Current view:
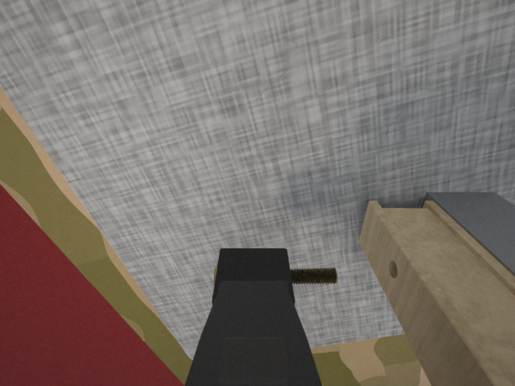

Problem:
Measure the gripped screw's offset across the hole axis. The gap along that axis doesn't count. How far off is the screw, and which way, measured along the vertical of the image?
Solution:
2.3 mm toward the bottom
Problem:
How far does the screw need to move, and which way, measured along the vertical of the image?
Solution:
2.3 mm toward the top
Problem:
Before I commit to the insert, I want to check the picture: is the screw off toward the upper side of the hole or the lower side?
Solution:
It's off toward the lower side in the picture.
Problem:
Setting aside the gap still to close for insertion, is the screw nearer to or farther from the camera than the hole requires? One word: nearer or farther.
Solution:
nearer
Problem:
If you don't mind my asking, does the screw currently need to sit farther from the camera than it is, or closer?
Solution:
farther
